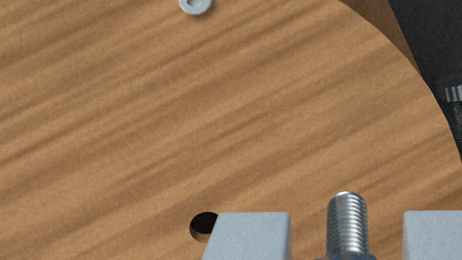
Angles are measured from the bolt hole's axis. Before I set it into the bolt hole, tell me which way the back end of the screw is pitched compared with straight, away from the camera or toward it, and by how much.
Away from the camera by 8°
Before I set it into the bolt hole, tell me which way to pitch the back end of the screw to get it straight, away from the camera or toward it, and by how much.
Toward the camera by 8°
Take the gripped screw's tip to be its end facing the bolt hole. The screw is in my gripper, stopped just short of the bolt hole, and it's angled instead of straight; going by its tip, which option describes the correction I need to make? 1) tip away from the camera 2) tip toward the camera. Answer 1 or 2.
1
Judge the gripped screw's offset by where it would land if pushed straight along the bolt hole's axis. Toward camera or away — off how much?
14.8 mm toward the camera.
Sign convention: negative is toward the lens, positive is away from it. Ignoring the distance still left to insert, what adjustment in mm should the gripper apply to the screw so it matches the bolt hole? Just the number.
14.8
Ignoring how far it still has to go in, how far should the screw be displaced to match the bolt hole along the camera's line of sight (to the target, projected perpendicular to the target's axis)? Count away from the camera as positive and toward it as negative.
+14.8 mm
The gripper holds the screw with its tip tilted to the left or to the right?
The tip is tilted to the right.
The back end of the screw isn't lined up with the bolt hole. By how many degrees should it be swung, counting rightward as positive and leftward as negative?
+12°
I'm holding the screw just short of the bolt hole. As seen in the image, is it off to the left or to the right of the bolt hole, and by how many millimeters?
To the right, 23.2 mm
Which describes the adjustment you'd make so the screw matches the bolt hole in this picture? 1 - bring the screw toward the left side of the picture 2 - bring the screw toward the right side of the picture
1
